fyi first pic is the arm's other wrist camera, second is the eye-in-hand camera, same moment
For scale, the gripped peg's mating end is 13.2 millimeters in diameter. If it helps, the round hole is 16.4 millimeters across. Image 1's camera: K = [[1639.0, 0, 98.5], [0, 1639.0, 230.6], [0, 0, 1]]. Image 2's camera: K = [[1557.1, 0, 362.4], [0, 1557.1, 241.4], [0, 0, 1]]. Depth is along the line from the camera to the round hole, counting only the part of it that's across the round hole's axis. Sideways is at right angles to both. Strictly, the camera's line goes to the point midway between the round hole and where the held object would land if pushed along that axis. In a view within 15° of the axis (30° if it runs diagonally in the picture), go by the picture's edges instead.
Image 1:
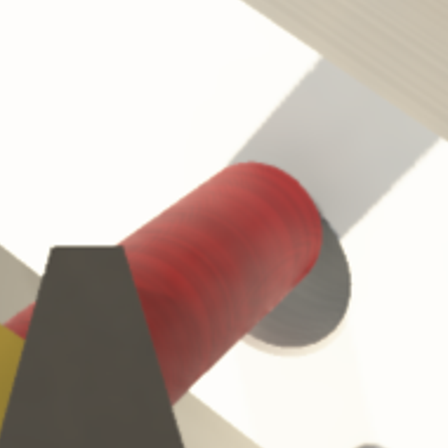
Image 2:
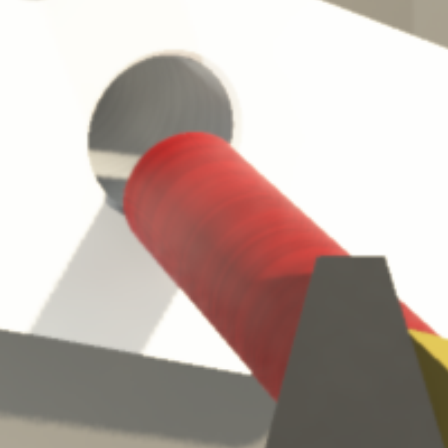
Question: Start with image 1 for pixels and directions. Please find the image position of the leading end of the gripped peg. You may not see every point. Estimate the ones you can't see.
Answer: (261, 223)
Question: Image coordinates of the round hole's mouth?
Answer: (272, 274)
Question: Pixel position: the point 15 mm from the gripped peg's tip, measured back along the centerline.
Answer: (204, 271)
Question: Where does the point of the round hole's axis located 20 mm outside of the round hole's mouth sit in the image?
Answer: (170, 352)
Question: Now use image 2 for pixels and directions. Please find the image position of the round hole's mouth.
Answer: (165, 136)
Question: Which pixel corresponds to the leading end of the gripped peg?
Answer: (181, 188)
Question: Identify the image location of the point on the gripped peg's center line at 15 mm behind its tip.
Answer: (238, 248)
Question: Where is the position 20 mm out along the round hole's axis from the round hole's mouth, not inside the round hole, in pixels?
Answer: (268, 194)
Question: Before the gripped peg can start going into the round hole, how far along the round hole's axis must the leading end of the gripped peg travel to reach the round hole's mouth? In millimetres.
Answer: 0.9 mm
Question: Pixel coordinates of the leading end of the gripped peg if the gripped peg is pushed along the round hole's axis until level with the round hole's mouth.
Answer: (177, 186)
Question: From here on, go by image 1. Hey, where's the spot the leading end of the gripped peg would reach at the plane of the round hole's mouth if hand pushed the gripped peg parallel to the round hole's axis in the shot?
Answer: (265, 220)
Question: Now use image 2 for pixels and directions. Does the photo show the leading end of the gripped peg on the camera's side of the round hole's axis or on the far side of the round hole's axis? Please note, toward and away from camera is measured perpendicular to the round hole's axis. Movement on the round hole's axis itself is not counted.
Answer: far side
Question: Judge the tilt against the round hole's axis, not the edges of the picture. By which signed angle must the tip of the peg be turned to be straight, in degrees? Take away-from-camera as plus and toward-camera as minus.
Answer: -3°
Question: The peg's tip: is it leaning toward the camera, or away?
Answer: away
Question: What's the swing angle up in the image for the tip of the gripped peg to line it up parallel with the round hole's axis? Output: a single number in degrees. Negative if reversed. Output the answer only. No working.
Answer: -7
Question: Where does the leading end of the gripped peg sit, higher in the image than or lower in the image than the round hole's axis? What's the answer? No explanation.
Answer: lower
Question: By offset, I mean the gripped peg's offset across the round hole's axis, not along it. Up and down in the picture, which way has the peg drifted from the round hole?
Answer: Down
